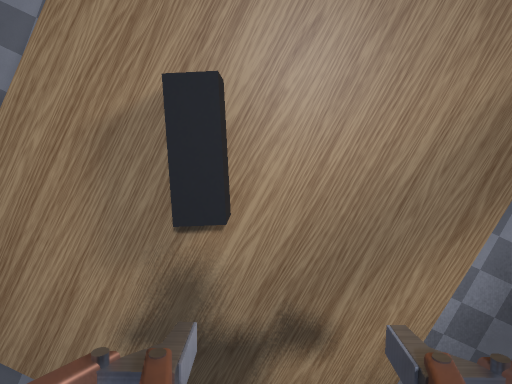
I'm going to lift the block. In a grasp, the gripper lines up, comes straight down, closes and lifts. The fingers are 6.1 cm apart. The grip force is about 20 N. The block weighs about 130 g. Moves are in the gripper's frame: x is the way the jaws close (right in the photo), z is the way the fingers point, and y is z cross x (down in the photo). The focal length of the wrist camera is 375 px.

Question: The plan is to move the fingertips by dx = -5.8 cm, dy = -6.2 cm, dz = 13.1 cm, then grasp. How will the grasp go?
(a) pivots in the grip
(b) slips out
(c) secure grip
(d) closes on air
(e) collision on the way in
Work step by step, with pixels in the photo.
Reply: Open fingertips: (142, 142) and (235, 143)
Their height above the table: 4.3 cm
Way in: clear.
Between the pads: nothing. They close 0.6 cm short of it.
Answer: d

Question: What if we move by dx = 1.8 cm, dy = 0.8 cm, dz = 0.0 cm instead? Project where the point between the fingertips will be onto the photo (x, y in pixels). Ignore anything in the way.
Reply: (346, 362)

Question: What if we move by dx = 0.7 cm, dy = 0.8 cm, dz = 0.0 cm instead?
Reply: (311, 360)

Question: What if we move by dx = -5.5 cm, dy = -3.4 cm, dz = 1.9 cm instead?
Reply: (137, 221)

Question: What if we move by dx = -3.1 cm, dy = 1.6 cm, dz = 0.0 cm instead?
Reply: (194, 383)

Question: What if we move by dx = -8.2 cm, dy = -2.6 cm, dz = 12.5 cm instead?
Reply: (150, 198)

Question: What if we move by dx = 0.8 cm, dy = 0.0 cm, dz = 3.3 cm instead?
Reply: (305, 296)

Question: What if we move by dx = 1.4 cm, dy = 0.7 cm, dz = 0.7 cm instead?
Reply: (329, 345)
